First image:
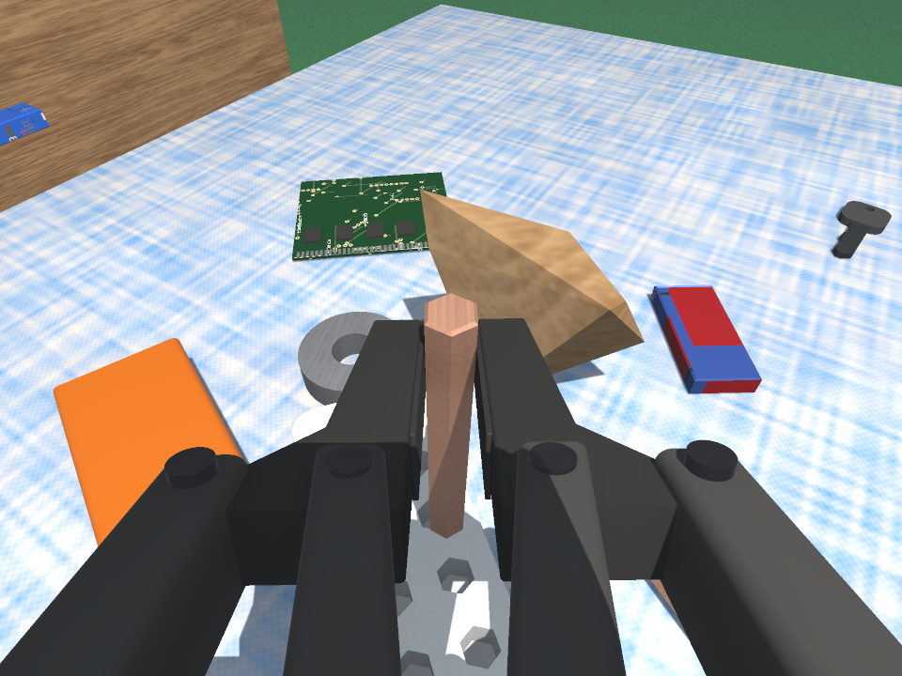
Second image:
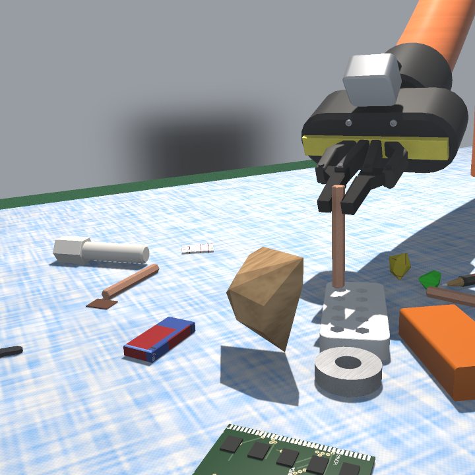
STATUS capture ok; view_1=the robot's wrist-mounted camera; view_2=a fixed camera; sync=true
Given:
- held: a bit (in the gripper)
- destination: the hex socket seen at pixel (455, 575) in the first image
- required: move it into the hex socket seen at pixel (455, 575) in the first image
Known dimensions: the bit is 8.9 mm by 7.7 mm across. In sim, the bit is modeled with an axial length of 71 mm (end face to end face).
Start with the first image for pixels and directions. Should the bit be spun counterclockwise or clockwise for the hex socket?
Counterclockwise
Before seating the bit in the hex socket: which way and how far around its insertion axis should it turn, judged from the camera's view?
counterclockwise 18.3°
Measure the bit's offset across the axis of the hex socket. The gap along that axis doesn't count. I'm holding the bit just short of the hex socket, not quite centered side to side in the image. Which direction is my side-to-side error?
Leftward.
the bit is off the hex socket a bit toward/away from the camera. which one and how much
away, 8 mm
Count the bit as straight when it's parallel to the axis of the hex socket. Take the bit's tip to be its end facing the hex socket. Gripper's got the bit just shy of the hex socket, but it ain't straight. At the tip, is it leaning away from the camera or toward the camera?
Away
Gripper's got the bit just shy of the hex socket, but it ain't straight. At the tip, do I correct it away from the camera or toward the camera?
Toward
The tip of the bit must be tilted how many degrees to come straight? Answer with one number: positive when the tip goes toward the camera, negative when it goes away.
+2.4°
